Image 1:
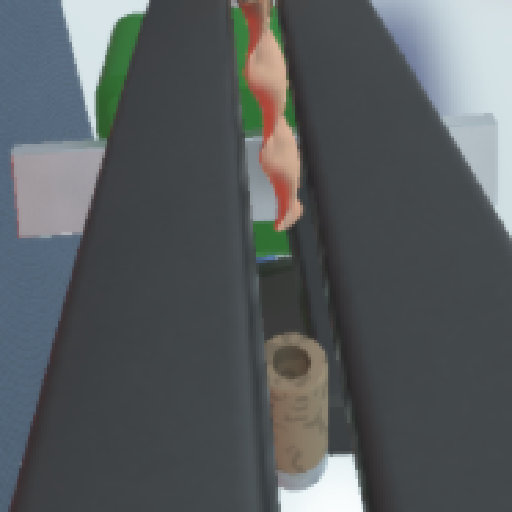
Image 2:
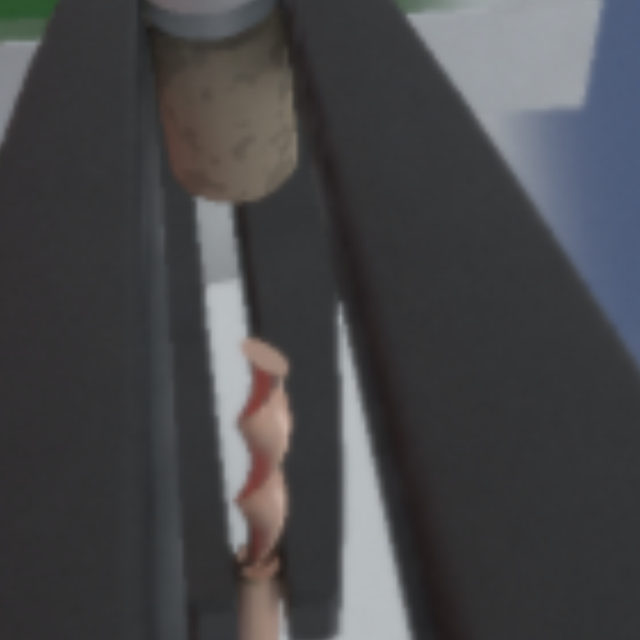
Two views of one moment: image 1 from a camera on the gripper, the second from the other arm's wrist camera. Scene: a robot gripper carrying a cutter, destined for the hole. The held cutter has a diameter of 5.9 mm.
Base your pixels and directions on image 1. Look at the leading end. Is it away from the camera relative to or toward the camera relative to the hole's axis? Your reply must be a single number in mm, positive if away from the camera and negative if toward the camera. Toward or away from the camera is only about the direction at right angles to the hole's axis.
0.0
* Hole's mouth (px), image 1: [291, 361]
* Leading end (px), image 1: [288, 217]
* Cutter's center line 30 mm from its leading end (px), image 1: [260, 46]
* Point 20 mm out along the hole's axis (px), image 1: [289, 266]
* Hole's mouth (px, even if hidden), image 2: [234, 157]
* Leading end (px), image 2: [263, 356]
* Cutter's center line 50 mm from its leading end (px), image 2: [256, 612]
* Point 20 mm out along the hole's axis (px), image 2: [254, 297]
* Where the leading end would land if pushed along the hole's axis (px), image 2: [234, 157]
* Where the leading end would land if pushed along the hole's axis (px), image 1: [291, 361]
